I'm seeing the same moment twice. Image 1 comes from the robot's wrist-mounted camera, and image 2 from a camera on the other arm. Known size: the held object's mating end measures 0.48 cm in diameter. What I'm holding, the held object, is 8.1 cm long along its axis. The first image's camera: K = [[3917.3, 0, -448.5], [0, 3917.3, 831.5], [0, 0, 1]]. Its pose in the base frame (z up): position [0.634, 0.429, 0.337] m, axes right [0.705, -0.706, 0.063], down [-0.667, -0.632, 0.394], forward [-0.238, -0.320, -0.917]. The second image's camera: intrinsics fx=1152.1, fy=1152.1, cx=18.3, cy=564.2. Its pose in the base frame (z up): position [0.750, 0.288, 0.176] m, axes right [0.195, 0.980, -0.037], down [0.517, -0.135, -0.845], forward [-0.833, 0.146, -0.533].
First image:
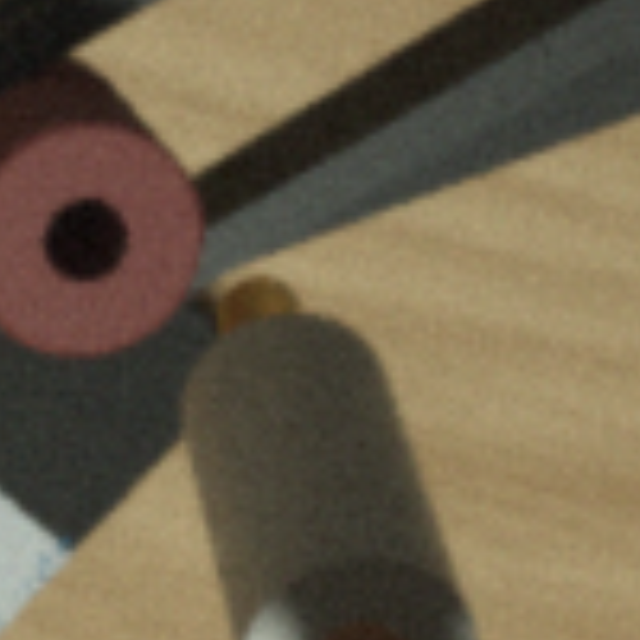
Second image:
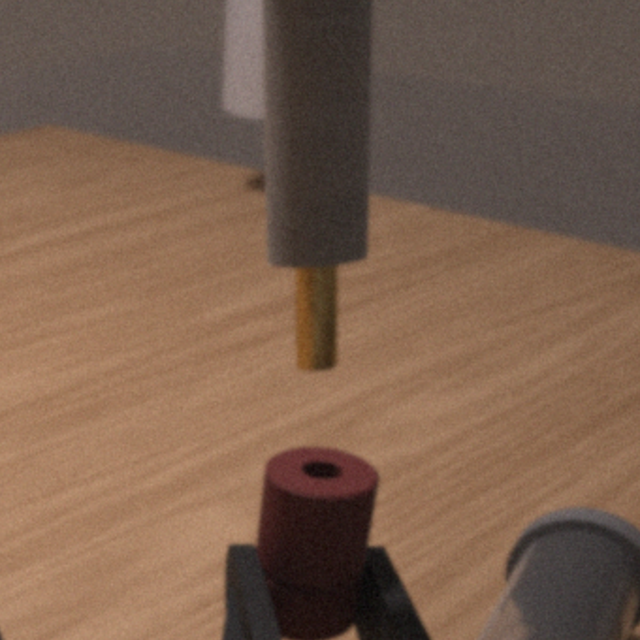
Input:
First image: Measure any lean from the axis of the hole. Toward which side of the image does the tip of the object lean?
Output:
Right
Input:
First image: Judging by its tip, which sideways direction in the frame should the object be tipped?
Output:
Left
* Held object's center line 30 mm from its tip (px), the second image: [316, 98]
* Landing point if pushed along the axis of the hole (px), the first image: [199, 242]
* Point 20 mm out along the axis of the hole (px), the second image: [342, 325]
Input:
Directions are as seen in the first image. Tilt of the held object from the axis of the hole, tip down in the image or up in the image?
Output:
Up
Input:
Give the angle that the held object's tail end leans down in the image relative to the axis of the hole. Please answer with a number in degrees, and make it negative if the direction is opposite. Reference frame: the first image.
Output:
9
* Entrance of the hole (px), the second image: [321, 470]
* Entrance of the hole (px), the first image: [86, 240]
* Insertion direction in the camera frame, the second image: [0.01, 0.85, 0.53]
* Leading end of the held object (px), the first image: [257, 313]
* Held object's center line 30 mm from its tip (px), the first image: [328, 553]
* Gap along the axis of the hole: 17 mm
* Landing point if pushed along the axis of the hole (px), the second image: [300, 491]
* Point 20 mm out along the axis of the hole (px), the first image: [146, 325]
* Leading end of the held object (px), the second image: [316, 366]
